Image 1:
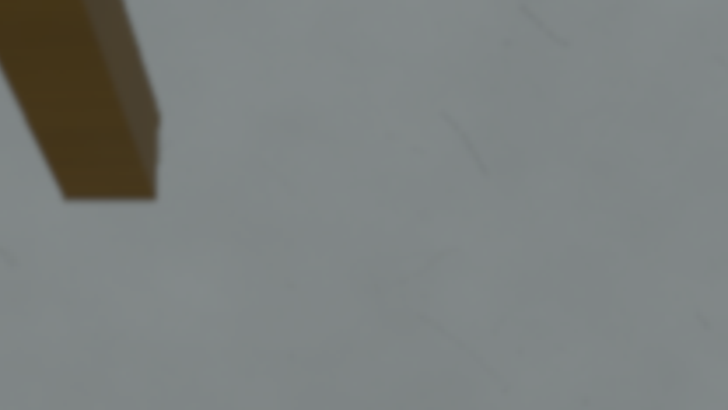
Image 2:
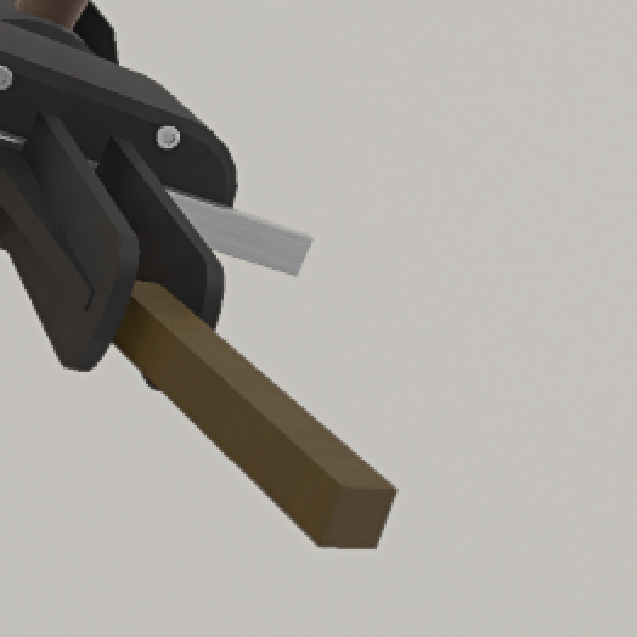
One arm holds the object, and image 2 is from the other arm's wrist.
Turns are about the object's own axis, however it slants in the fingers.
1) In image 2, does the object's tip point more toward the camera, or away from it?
toward
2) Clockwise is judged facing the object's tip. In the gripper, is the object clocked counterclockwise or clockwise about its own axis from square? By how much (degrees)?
4 degrees counterclockwise
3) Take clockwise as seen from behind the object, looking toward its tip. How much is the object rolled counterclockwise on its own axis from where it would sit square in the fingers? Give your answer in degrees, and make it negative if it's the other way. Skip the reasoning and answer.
-4
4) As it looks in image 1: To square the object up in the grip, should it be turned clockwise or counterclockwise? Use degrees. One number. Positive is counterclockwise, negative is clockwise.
4
